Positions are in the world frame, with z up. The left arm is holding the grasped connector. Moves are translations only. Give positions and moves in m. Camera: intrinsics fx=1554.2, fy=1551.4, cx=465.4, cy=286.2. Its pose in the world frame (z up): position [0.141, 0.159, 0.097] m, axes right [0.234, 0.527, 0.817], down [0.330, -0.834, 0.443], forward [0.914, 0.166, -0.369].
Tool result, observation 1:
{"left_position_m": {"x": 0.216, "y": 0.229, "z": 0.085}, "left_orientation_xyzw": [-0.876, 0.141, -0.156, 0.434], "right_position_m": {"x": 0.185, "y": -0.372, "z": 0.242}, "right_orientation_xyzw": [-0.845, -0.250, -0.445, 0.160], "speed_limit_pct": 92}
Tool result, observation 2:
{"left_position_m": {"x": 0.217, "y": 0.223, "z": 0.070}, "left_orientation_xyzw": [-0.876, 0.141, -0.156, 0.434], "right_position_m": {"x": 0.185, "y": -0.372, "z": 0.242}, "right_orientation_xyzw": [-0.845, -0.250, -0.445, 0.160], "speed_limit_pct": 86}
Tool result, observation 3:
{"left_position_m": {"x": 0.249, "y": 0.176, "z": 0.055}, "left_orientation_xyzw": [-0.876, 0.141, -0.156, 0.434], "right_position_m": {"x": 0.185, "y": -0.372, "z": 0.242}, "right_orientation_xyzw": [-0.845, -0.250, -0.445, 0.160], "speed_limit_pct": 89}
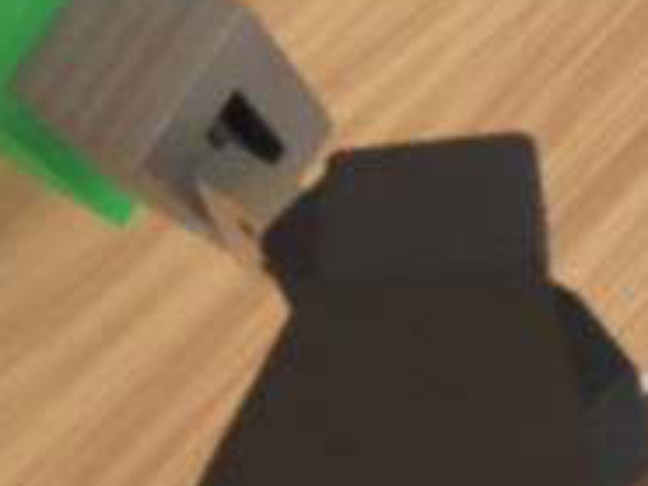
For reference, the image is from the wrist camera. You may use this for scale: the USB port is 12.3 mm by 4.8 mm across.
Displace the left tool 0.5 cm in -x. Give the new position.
{"x": 0.244, "y": 0.176, "z": 0.055}
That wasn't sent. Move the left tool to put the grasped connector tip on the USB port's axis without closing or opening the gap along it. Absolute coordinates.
{"x": 0.249, "y": 0.181, "z": 0.055}
